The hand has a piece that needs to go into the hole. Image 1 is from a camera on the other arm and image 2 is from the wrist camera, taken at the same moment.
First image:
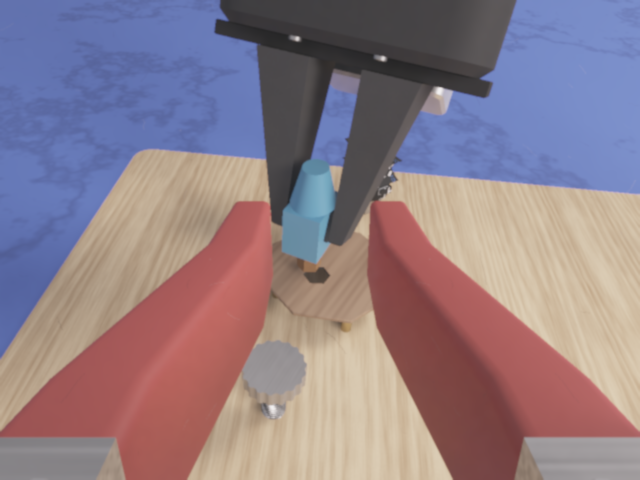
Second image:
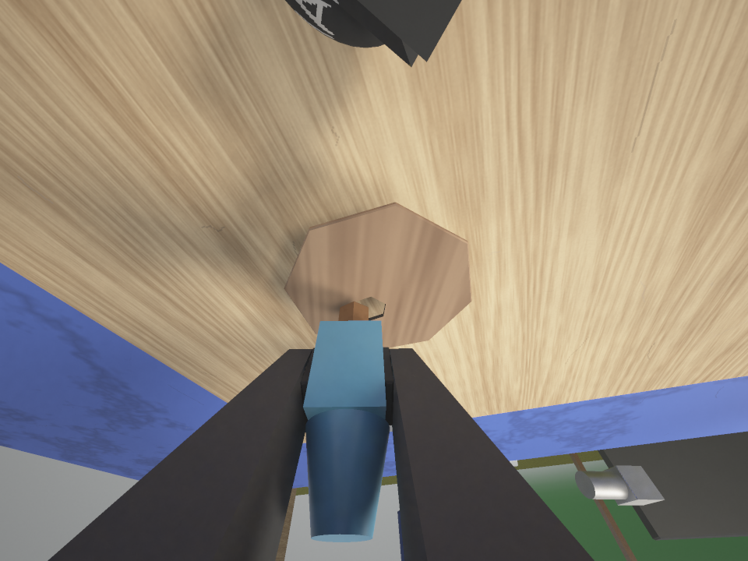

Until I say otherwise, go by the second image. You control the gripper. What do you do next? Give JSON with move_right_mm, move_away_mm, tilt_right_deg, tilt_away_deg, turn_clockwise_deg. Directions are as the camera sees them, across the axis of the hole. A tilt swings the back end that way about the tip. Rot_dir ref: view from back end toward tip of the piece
{"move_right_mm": 5.3, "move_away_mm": 1.4, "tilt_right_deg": 0, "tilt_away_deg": 0, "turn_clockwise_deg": 6}
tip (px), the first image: (308, 265)
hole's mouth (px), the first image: (316, 274)
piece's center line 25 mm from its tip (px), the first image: (311, 224)
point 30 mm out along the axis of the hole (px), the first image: (321, 226)
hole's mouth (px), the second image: (369, 309)
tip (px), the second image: (354, 312)
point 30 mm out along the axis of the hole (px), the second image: (369, 388)
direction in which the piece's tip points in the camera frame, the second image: [-0.01, -0.63, 0.78]
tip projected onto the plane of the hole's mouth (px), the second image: (354, 306)
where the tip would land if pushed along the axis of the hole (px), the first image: (308, 269)
